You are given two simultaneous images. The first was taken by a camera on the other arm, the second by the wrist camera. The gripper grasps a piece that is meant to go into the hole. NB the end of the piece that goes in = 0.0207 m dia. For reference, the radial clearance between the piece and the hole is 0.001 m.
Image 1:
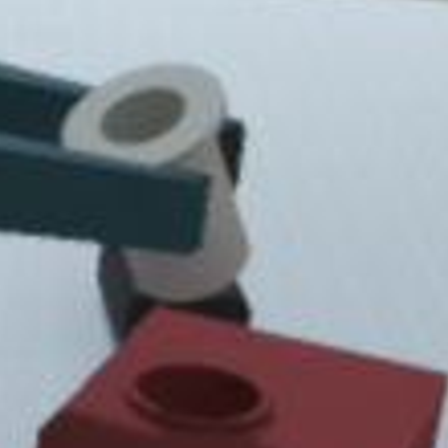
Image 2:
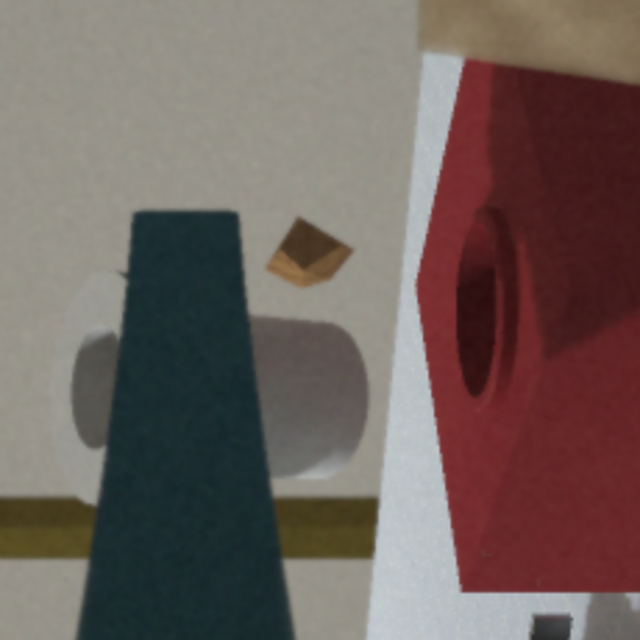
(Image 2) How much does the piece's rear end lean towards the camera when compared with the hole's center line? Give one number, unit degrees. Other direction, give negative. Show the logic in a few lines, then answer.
If it were straight, the piece would be seen about 84° from end-on
It's seen about 54° from end-on
Its rear end leans 84 - 54 = 30° towards the camera, so its leading end points away from the camera
Answer: 30
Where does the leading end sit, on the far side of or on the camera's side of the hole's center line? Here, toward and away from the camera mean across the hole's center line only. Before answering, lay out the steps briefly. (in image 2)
Image 2: leading end at [320, 400], hole at [474, 309]
Image 1: leading end at [193, 260], hole at [198, 390]
Let g be the gap along the axis, d the offset away from image 2's camera, and s the offset downward in image 2
s ≈ 11.8 mm
In image 2 it looks 19.8 mm out along the axis: 0.97 g + 0.22 d - 0.01 s = 19.8
In image 1 it looks -4.2 mm across the axis (right is positive): 0.79 d - 0.61 s = -4.2
Solving: g = 19.7 mm, d = 3.8 mm
Answer: far side
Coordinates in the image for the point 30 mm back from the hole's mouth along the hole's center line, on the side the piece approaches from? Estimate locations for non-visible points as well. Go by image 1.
[221, 229]
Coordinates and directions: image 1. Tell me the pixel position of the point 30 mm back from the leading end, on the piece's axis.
[146, 127]
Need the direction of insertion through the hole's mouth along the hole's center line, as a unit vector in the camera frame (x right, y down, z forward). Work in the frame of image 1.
[-0.09, 0.88, 0.46]
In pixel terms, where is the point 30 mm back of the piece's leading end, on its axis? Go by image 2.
[116, 388]
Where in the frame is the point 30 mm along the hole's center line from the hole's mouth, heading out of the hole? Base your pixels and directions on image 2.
[241, 309]
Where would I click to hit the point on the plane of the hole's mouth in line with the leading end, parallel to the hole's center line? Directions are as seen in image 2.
[468, 400]
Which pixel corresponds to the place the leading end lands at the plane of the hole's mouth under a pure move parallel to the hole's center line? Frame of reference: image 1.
[179, 361]
